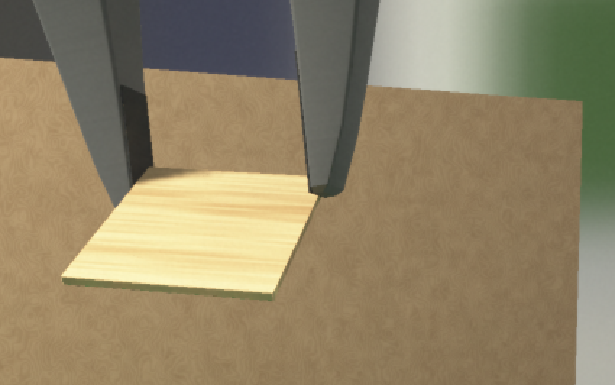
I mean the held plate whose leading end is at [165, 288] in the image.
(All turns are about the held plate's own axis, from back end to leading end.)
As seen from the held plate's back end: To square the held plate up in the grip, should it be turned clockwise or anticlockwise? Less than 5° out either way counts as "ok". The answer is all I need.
Clockwise
